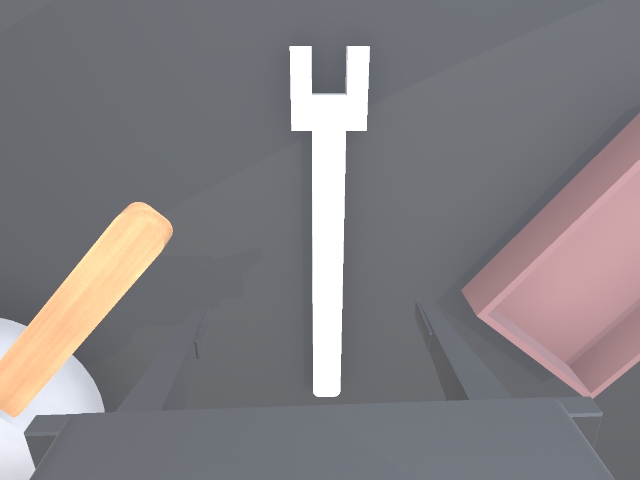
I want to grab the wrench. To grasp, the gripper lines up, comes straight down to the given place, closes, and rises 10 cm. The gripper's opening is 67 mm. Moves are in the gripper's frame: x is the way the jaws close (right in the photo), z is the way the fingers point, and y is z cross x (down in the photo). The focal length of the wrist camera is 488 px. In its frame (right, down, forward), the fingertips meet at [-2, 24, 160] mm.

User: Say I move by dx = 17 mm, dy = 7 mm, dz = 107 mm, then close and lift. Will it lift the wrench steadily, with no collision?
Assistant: Yes.
